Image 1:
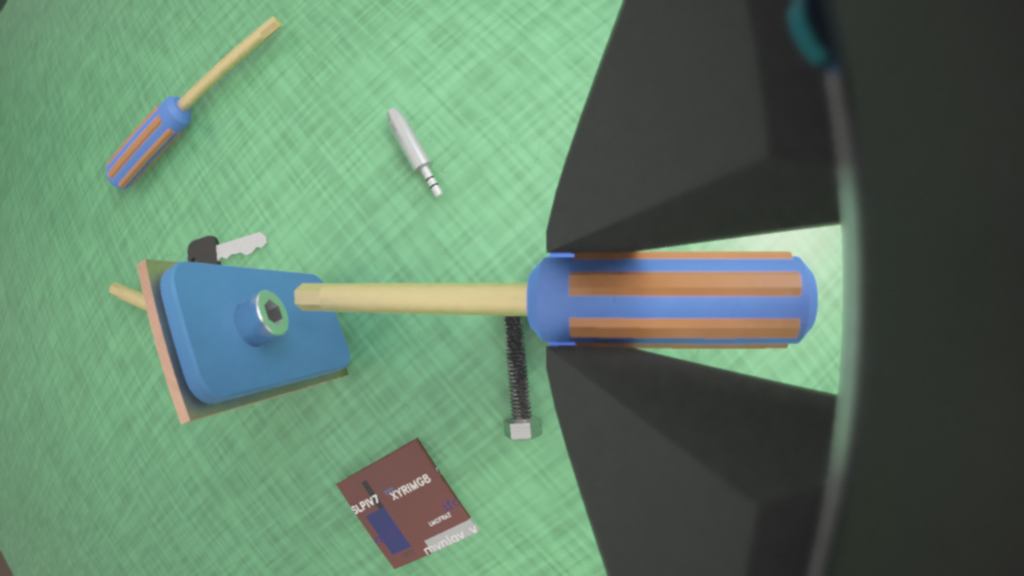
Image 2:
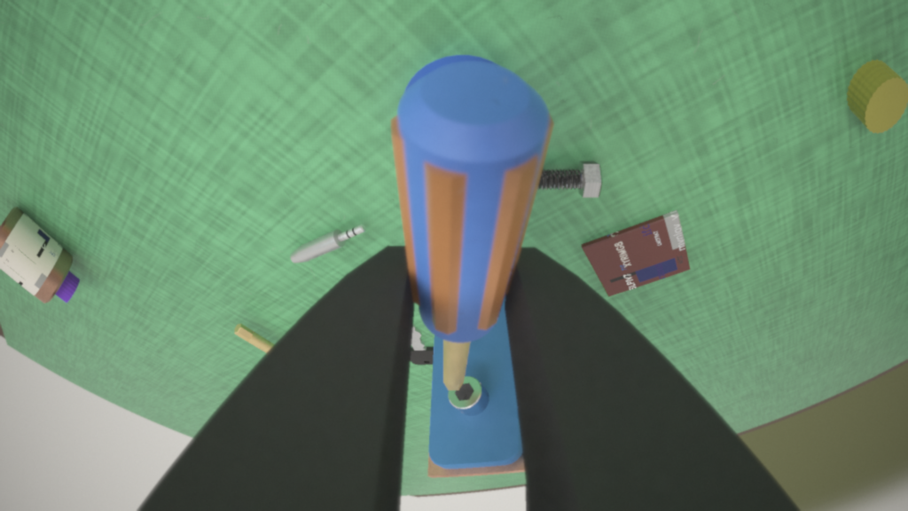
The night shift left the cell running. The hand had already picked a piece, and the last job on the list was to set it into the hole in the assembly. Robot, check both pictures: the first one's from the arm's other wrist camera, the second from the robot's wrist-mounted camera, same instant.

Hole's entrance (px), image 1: (273, 312)
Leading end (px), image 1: (301, 297)
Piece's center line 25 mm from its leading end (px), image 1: (371, 297)
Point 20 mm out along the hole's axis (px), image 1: (324, 285)
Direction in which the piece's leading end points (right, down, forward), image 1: [-0.96, 0.00, 0.28]
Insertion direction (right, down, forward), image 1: [-0.91, 0.39, 0.13]
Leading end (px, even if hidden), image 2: (453, 382)
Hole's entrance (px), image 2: (464, 391)
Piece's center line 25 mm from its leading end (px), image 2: (455, 363)
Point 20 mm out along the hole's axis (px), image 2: (445, 373)
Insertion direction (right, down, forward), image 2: [0.38, 0.59, 0.71]
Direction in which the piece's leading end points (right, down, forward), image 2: [-0.02, 0.53, 0.85]
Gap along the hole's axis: 11.3 mm
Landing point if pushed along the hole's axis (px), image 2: (463, 392)
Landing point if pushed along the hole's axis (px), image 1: (273, 311)
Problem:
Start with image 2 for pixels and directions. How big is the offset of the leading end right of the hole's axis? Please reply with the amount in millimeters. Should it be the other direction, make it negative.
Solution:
-0.2
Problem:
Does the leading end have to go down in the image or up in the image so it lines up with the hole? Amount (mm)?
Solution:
0.2 mm up
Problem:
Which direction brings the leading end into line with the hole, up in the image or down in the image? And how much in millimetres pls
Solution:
0.2 mm up
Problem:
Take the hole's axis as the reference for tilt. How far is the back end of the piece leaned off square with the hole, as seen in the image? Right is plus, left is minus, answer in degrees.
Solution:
23°
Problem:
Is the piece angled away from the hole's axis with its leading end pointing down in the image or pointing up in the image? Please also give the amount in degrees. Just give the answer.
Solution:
8° up
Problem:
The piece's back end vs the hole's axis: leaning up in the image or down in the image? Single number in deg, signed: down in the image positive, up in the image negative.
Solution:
8
